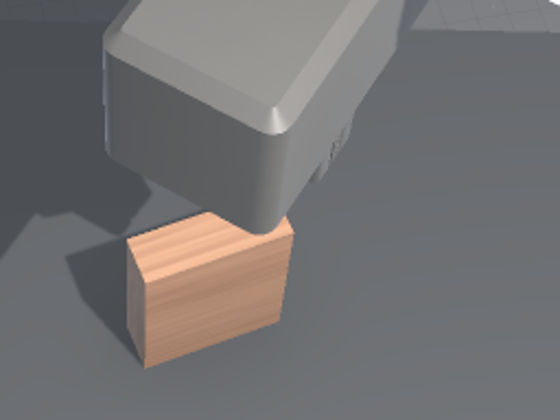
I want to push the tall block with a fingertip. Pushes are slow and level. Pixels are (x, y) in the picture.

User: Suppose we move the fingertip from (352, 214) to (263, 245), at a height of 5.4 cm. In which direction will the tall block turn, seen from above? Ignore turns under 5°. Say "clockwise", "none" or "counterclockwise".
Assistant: none
